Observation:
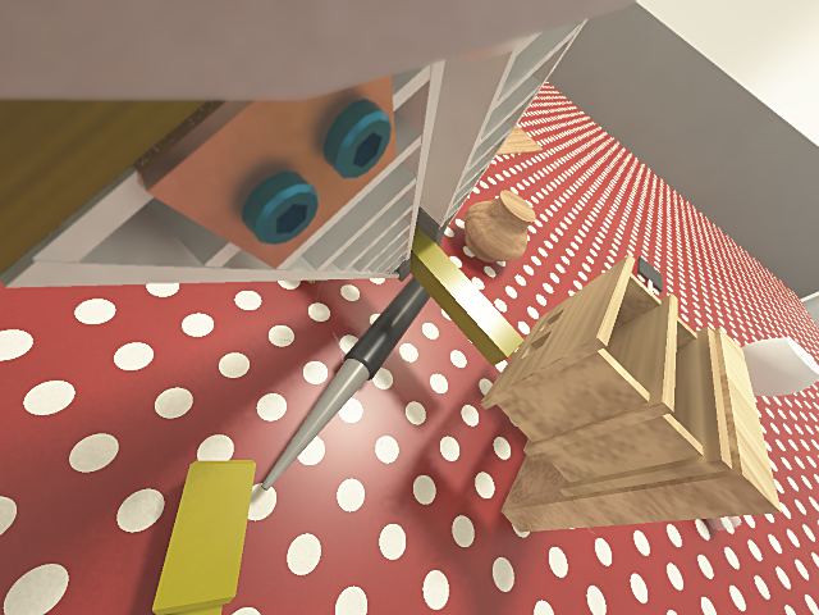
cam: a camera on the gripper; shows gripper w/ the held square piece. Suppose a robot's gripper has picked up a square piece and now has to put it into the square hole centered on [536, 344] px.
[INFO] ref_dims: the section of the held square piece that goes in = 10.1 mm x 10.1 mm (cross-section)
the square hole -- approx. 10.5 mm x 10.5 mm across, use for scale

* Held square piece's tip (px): (508, 354)
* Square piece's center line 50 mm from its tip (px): (415, 250)
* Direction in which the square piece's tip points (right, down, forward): [0.64, 0.75, -0.17]
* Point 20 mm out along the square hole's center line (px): (494, 302)
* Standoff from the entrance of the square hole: 3.6 mm
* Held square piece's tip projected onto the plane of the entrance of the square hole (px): (516, 361)

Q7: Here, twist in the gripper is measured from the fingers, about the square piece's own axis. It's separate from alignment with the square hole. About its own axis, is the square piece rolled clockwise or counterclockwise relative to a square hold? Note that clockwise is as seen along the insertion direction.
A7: Counterclockwise

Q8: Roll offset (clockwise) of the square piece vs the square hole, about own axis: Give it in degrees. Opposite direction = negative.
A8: 14.1

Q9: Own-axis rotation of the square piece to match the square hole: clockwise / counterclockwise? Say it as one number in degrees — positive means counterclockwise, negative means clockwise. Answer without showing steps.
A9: 14.1

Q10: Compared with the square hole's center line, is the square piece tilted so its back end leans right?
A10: Yes

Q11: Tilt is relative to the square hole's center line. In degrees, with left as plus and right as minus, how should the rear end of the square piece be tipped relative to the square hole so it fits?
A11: +1.9°
